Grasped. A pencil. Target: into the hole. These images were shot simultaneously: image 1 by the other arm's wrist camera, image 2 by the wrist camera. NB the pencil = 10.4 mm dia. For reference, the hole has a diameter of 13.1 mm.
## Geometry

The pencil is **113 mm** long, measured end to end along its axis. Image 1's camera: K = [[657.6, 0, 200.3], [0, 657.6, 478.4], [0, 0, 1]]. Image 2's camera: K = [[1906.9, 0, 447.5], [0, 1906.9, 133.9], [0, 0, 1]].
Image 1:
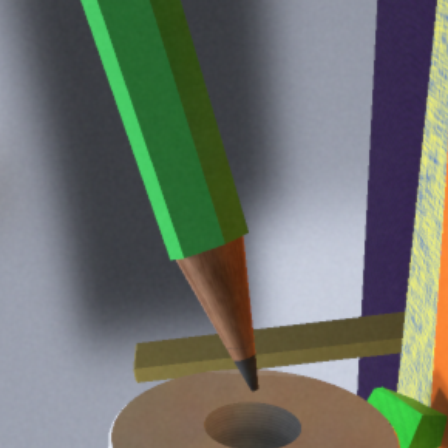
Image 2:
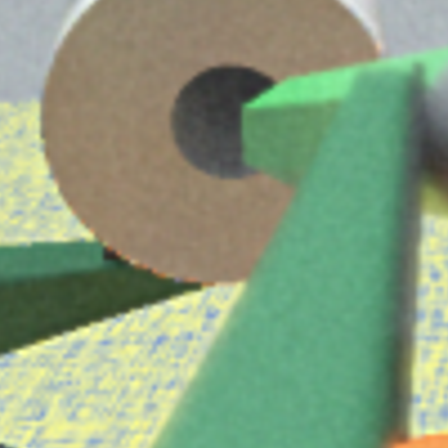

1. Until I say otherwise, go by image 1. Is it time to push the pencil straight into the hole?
Not yet. Tilt the pencil's rear end 20.1° right and 8.9° towards the camera, pivoting on its leading end. Shift the pencil 3.4 mm towards the camera. Then slide it straight in.
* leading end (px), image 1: (255, 389)
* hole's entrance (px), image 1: (252, 425)
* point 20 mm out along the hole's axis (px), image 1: (260, 277)
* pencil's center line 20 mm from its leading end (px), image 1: (207, 242)
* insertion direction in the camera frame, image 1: [0.00, 0.82, 0.57]
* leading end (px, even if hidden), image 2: (263, 133)
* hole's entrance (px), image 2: (231, 122)
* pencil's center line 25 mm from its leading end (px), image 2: (298, 133)
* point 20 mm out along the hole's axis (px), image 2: (228, 193)
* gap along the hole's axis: 3.6 mm
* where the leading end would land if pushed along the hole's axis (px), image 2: (263, 122)
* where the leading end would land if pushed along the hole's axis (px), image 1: (253, 413)
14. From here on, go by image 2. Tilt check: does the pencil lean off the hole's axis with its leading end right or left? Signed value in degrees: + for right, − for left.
-7.0
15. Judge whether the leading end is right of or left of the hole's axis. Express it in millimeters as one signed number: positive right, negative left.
3.4
